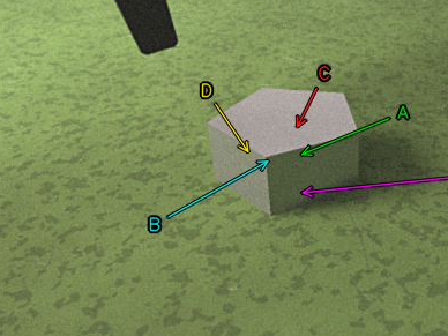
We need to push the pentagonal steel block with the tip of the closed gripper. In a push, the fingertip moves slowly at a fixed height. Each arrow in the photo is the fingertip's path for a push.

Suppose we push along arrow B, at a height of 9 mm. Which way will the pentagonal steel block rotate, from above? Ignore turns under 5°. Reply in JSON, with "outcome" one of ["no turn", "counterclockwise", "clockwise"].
{"outcome": "no turn"}
